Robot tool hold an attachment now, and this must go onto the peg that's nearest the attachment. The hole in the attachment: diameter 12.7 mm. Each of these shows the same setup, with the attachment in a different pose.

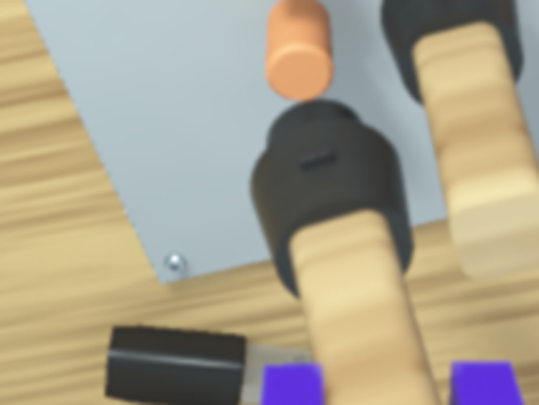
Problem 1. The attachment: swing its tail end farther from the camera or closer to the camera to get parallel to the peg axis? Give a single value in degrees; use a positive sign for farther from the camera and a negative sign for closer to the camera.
0.5
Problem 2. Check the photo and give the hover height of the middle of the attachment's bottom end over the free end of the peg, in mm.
13 mm

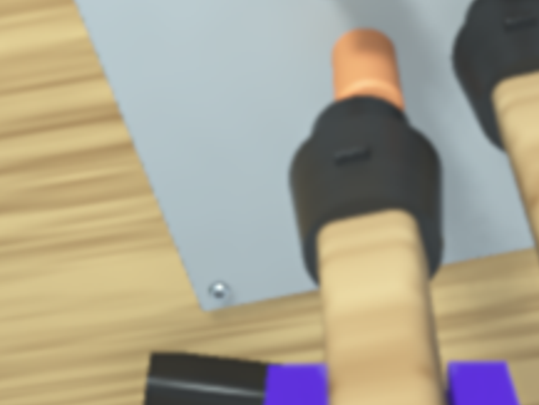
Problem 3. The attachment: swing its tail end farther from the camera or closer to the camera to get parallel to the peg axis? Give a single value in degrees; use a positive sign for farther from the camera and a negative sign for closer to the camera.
0.0
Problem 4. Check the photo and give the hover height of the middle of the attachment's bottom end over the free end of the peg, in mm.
7 mm

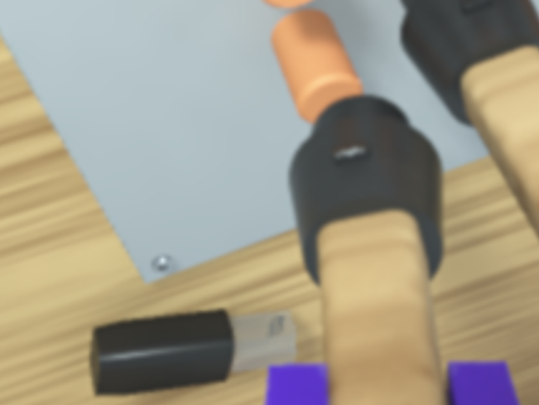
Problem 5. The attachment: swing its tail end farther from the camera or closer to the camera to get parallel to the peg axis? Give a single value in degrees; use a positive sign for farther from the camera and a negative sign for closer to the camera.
15.6
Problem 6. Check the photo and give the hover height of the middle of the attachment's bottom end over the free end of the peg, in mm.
8 mm

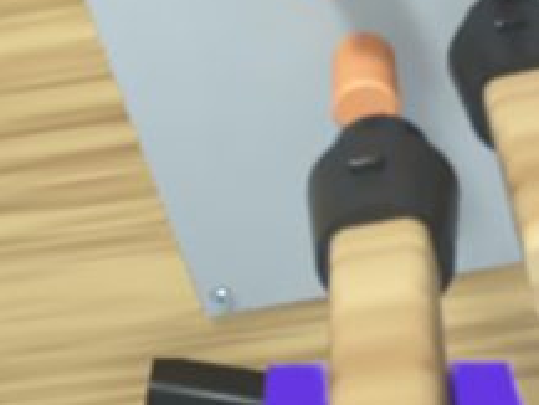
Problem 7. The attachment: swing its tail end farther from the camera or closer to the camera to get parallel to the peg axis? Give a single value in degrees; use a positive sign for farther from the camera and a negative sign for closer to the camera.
2.0
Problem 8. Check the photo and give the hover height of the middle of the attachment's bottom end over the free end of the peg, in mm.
10 mm

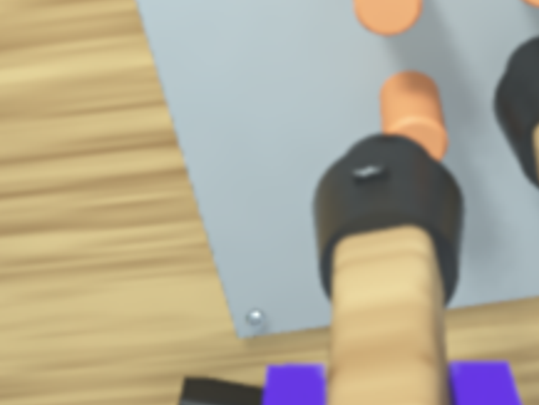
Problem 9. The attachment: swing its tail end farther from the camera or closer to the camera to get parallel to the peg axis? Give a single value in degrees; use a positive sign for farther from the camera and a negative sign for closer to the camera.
5.5
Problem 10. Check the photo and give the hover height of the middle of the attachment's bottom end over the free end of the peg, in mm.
16 mm

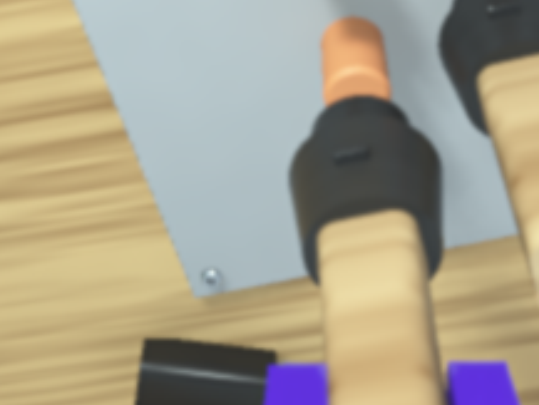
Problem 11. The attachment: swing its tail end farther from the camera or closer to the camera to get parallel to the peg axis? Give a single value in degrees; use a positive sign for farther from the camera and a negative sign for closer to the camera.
0.0
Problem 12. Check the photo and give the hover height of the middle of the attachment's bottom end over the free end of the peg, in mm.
11 mm

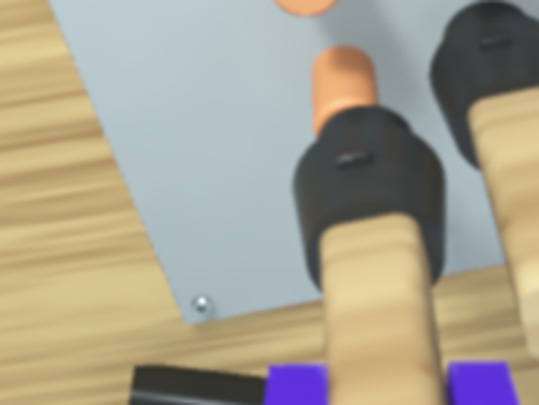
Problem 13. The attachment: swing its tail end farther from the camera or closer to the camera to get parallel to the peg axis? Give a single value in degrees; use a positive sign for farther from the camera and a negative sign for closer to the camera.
2.5
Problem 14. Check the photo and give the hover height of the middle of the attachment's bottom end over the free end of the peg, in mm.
6 mm

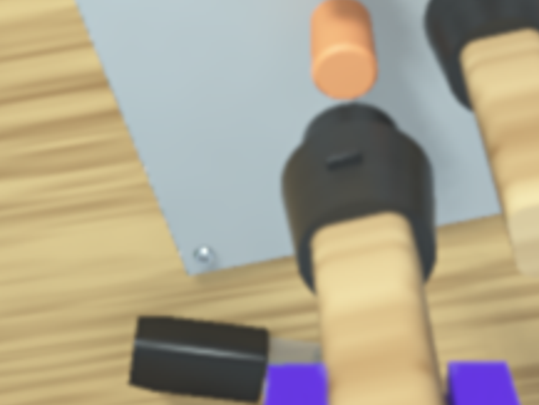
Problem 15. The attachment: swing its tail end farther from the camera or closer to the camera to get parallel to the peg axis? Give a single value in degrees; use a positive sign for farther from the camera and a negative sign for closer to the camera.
1.9
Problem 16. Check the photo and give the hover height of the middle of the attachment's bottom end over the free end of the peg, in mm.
16 mm
